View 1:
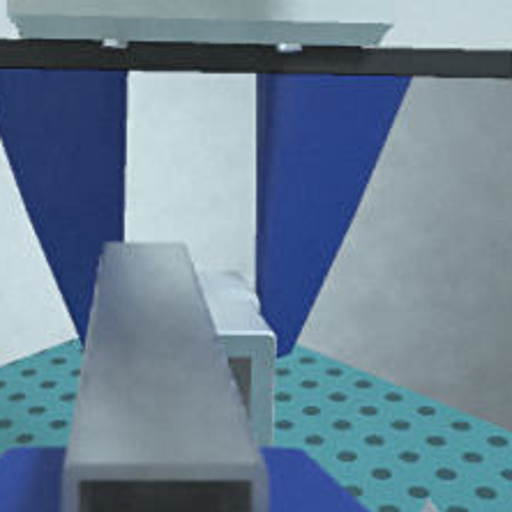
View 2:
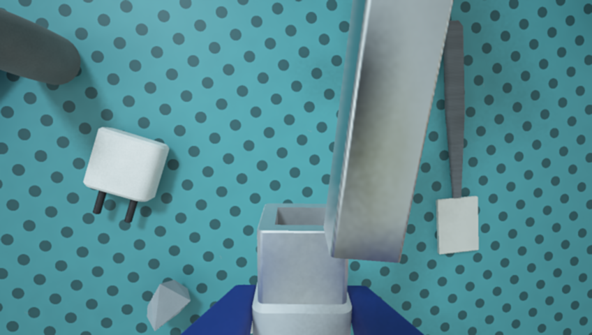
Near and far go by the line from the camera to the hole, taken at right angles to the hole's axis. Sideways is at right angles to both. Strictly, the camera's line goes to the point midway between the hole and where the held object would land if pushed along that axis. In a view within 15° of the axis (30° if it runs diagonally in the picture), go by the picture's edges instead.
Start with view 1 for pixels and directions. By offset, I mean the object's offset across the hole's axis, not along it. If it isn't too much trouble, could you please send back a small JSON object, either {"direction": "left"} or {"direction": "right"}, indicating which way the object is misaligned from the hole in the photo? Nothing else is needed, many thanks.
{"direction": "left"}

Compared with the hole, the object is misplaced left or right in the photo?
Left

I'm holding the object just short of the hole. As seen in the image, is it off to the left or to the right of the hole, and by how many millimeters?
To the left, 3 mm

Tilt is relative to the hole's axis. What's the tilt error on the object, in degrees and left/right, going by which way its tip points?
3° right

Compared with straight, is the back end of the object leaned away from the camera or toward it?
Toward the camera

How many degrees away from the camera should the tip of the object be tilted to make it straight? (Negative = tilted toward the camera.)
-6°

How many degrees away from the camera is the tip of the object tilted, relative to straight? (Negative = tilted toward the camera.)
6°

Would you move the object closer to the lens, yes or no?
No

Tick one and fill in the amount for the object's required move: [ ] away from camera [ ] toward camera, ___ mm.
Away from camera, 25 mm

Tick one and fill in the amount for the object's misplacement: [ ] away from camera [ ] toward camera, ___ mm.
Toward camera, 25 mm
